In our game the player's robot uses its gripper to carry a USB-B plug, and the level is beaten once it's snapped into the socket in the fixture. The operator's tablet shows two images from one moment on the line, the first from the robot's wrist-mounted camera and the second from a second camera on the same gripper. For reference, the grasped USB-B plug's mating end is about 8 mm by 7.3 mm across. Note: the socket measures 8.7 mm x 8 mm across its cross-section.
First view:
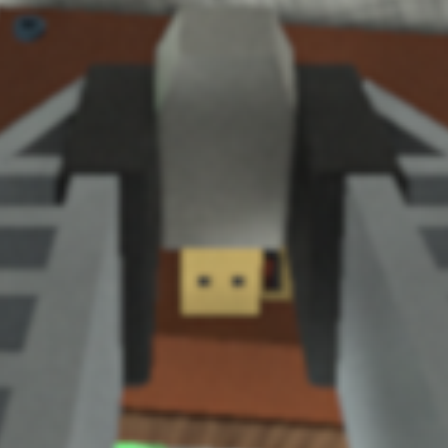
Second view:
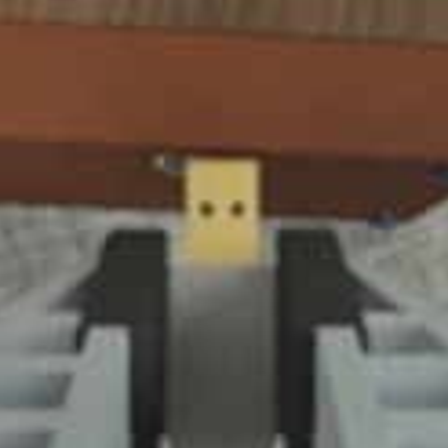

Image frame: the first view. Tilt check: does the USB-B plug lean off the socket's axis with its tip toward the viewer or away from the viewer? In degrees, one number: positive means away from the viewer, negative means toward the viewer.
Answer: 0
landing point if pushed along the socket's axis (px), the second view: x=222, y=160
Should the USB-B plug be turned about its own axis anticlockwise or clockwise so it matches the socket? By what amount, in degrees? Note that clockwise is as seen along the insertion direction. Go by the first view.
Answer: clockwise, 4 degrees
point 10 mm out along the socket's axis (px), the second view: x=195, y=248
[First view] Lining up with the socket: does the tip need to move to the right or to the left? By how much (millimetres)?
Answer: right, 2.4 mm
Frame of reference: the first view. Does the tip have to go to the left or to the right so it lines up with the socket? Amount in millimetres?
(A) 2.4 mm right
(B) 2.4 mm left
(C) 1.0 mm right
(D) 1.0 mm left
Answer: A
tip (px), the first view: x=219, y=286
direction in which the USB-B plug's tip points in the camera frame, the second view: [0.00, -0.97, 0.24]
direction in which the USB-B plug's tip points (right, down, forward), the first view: [0.00, 0.72, 0.69]
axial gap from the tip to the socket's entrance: 0.7 mm
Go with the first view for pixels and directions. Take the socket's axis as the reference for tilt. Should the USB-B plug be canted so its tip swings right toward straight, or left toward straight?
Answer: Left
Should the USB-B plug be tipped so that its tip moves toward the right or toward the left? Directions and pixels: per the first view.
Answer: Its tip should move toward the left.
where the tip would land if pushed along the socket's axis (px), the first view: x=219, y=290
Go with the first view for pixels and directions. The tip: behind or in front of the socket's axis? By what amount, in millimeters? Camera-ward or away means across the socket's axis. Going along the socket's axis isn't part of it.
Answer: in front, 4.3 mm
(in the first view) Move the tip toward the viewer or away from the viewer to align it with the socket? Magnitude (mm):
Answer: away, 4.3 mm
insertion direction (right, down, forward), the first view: [-0.04, 0.72, 0.69]
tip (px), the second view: x=222, y=166
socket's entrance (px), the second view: x=198, y=166
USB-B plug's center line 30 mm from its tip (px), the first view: x=225, y=81
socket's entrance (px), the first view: x=244, y=261
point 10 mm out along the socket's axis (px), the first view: x=250, y=201
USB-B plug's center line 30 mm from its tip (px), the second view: x=222, y=431
